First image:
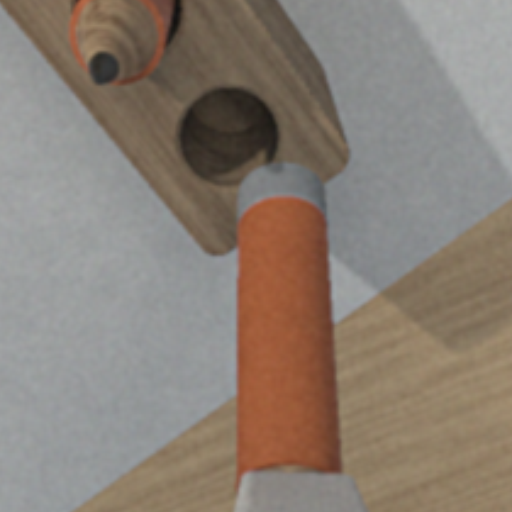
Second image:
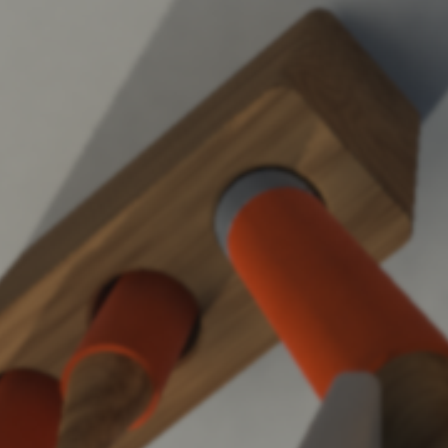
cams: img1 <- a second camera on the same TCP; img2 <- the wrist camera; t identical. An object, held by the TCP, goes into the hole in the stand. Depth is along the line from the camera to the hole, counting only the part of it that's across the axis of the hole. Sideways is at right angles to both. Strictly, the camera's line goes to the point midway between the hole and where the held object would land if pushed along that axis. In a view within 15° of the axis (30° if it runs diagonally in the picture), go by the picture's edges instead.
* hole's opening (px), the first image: [229, 139]
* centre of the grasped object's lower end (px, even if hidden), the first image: [281, 193]
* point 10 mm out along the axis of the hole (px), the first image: [229, 154]
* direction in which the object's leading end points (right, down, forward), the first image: [0.01, -0.83, 0.56]
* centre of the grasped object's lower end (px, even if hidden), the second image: [264, 217]
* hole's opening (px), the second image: [272, 220]
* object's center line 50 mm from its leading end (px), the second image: [361, 341]
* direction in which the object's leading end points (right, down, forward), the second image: [-0.39, -0.26, 0.88]
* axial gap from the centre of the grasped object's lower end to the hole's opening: 25.2 mm
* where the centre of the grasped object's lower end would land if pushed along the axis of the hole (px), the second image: [283, 168]
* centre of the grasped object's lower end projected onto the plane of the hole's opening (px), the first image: [276, 154]
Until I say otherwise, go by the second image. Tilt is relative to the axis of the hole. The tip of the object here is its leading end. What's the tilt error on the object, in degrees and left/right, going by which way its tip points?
21° left
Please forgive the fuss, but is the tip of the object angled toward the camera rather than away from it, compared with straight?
No
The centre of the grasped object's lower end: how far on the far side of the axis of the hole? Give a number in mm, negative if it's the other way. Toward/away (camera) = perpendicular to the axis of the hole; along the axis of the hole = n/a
-10.7
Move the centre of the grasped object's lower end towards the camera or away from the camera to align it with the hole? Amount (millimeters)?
away, 10.7 mm
